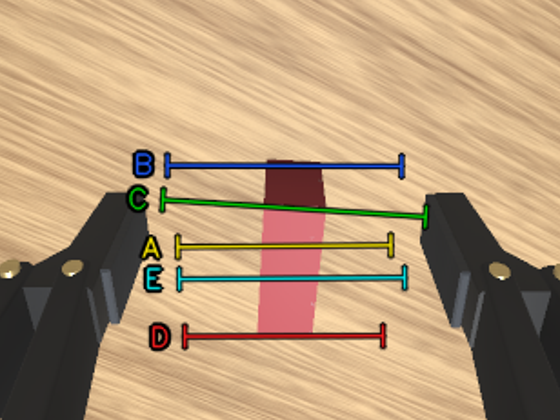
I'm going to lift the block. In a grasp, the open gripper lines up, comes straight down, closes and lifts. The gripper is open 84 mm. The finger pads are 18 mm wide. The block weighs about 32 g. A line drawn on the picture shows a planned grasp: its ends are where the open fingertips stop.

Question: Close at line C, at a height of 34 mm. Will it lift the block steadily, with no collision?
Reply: No
